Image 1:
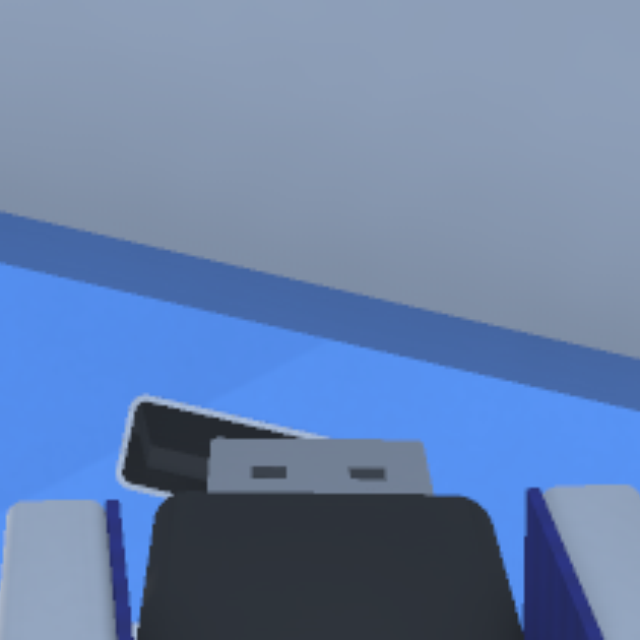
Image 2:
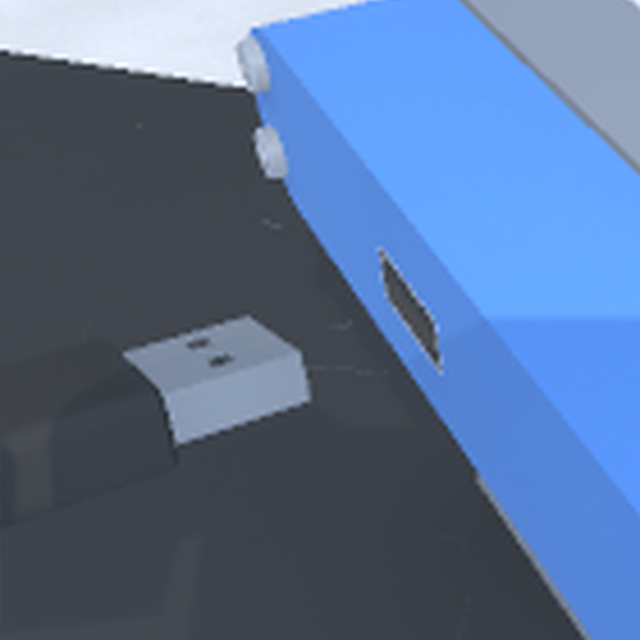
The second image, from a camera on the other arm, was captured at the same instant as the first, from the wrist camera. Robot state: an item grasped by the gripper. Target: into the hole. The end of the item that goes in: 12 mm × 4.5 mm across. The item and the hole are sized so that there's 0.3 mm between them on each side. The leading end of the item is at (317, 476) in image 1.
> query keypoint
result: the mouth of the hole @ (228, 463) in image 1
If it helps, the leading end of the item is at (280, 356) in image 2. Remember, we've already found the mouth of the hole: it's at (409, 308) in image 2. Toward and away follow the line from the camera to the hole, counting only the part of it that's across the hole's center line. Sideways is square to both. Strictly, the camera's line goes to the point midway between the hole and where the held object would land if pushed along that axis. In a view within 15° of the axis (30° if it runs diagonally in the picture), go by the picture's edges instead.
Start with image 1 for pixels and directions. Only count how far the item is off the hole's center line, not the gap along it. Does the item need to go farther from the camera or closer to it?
Farther from the camera, by 0.7 mm.

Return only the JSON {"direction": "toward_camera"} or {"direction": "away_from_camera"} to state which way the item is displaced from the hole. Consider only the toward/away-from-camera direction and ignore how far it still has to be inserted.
{"direction": "toward_camera"}

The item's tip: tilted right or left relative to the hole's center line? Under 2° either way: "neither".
Right

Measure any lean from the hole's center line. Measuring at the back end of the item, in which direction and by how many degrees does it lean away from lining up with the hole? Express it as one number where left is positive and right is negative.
+8°

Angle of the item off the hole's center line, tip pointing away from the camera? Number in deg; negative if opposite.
-1

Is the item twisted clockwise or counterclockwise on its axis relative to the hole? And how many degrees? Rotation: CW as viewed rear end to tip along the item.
Counterclockwise, 15°

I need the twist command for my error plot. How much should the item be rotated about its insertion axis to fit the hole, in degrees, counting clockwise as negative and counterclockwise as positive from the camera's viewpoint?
-15°
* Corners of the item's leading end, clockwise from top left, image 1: (210, 436), (423, 438), (426, 517), (214, 514)
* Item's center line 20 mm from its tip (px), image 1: (327, 626)
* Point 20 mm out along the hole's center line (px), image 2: (174, 383)
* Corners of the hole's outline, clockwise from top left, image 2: (379, 247), (434, 322), (441, 372), (387, 296)
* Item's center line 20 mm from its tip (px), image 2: (39, 431)
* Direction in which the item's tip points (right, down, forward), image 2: [0.81, -0.30, 0.50]
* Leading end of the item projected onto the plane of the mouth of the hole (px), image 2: (400, 318)
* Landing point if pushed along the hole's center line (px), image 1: (292, 424)

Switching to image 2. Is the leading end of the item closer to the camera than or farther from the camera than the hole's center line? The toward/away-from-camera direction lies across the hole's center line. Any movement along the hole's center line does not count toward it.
Farther

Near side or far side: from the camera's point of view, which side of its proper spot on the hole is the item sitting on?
Far side

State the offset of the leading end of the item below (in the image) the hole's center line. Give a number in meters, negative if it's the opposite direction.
0.0006
